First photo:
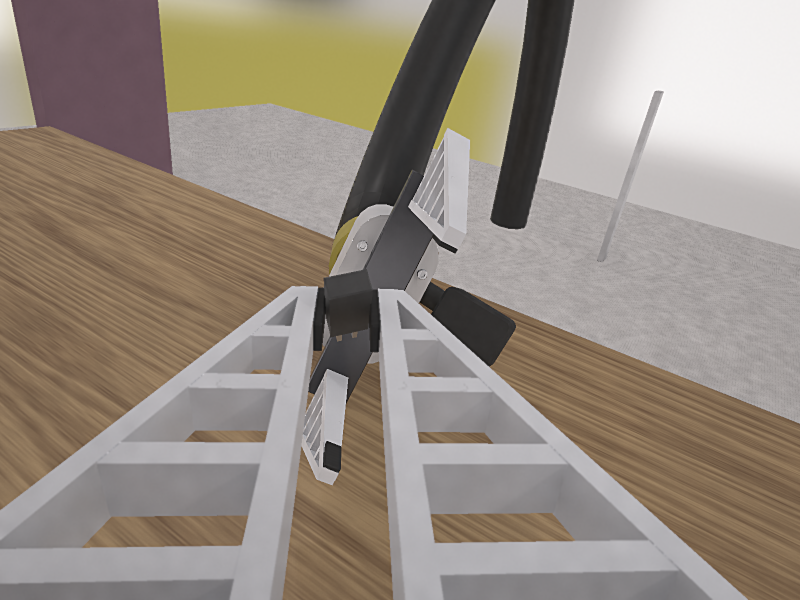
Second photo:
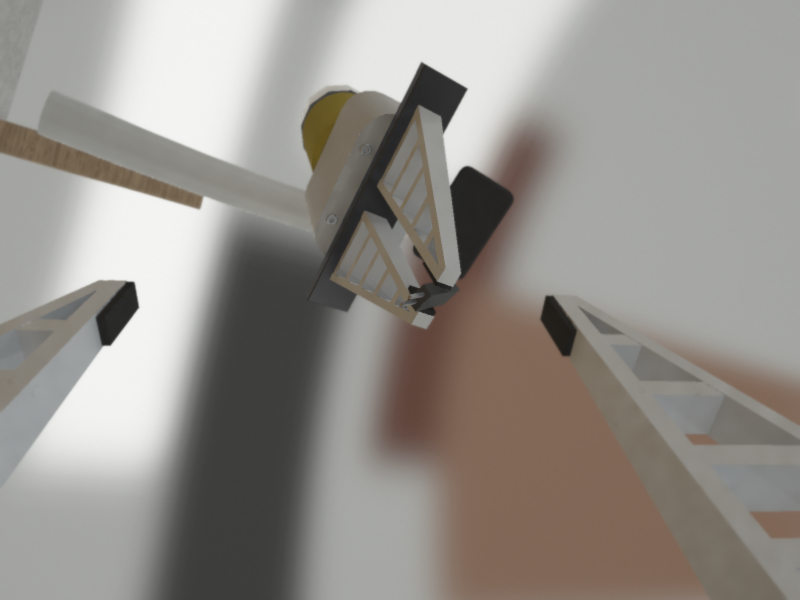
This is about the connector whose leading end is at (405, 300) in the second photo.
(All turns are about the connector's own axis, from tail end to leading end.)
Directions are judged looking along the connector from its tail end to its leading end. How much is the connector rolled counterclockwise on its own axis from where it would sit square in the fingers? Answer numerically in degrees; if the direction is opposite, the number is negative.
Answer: 15
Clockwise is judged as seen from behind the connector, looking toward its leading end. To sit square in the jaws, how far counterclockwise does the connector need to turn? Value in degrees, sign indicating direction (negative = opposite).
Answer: -15
